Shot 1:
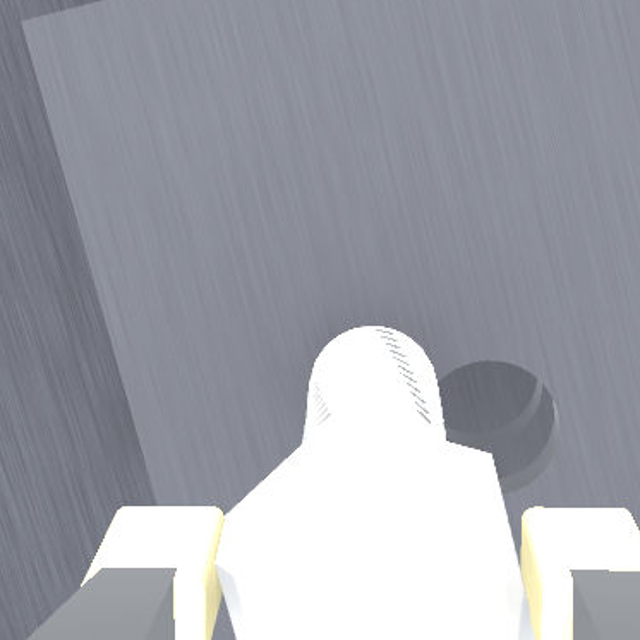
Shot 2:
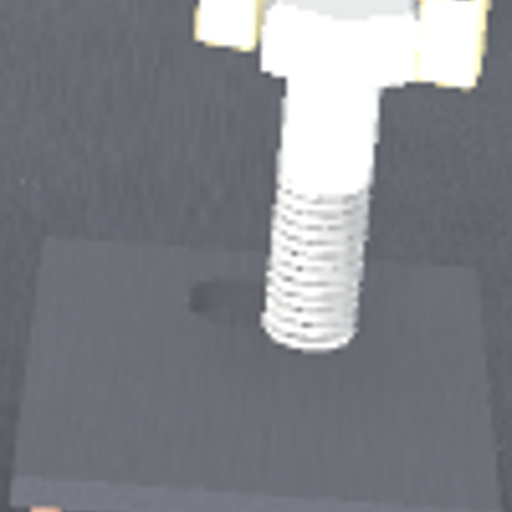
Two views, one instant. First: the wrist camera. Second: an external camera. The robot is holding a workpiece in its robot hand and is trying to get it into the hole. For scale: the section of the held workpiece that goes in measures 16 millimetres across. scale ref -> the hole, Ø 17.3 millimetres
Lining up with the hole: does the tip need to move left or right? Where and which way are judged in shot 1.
right
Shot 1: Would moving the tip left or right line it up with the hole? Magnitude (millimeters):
right, 13.5 mm
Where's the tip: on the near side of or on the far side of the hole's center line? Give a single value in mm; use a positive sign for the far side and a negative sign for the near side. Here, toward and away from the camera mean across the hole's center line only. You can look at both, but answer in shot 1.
-7.5
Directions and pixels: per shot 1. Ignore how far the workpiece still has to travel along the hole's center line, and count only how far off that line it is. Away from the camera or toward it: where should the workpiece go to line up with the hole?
Away from it
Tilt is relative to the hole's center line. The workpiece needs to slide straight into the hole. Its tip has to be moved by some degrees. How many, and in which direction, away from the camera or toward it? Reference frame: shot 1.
2 degrees, away from the camera.
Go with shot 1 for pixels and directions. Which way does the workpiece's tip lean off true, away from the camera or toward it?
Toward
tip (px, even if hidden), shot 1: [372, 385]
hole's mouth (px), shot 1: [489, 428]
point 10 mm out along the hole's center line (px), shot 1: [496, 454]
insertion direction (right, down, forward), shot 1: [0.02, -0.15, 0.99]
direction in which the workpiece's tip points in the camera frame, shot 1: [0.02, -0.18, 0.98]
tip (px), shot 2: [308, 330]
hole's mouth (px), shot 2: [235, 302]
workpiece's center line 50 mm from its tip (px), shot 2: [336, 61]
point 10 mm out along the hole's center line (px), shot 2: [239, 251]
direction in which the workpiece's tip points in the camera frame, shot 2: [-0.05, 0.90, 0.42]
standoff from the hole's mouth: 0.4 mm
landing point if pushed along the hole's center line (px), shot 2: [308, 332]
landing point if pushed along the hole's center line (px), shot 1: [372, 384]
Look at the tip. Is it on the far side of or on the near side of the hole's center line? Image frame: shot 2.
near side
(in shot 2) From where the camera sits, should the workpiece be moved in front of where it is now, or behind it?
behind
